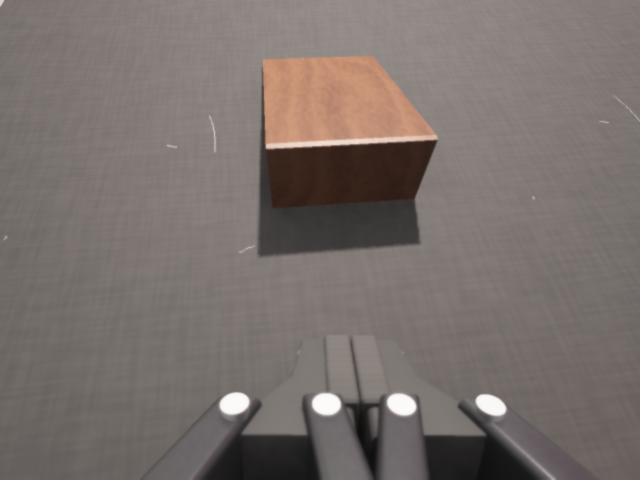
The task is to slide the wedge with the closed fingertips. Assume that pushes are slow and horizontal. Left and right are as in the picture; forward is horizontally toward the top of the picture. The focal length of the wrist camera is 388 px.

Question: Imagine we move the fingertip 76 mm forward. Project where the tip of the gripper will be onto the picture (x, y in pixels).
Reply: [339, 144]

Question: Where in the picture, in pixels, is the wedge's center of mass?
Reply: [335, 123]

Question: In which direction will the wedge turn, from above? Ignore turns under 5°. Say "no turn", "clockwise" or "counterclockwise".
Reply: no turn
